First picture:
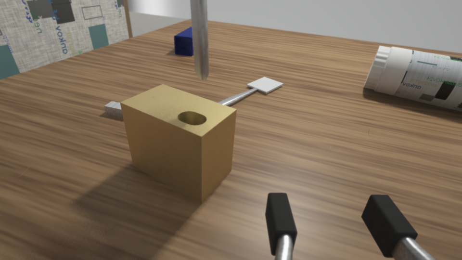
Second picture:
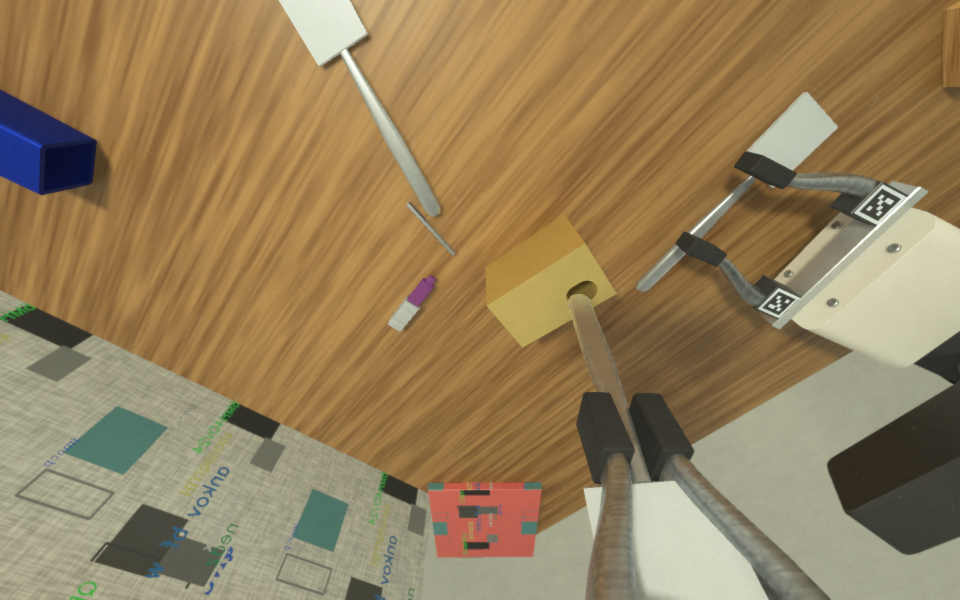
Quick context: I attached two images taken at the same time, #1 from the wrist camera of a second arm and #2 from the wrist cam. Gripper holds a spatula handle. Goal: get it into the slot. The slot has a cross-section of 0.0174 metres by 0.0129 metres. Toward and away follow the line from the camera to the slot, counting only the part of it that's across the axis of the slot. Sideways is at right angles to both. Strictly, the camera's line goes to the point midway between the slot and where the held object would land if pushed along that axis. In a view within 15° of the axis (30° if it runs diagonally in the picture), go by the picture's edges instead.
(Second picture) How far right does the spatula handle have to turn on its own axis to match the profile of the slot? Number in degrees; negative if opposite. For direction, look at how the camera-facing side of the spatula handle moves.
-23
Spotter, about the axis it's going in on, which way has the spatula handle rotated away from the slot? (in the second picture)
Clockwise
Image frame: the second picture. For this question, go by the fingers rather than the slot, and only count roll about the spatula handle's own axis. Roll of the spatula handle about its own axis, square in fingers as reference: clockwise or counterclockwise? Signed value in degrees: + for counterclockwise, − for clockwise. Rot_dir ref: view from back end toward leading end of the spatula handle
15
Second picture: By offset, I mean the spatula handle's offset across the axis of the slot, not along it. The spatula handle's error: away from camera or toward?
Toward the camera.
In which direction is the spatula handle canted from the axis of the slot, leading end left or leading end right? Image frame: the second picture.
right
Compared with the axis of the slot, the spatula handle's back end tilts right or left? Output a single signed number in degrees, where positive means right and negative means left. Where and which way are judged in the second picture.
-4
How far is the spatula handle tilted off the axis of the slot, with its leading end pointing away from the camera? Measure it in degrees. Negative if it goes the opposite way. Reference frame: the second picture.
0
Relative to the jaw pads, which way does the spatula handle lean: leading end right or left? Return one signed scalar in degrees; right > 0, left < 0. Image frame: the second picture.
3
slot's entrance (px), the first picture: [192, 117]
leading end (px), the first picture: [202, 78]
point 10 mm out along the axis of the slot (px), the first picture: [191, 102]
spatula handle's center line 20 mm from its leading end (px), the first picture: [200, 41]
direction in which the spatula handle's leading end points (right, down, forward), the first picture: [-0.01, 0.85, 0.52]
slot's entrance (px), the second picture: [581, 293]
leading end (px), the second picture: [576, 297]
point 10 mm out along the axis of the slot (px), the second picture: [586, 302]
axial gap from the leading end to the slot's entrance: 19.5 mm
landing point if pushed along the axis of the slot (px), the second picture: [568, 279]
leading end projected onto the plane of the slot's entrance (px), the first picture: [202, 109]
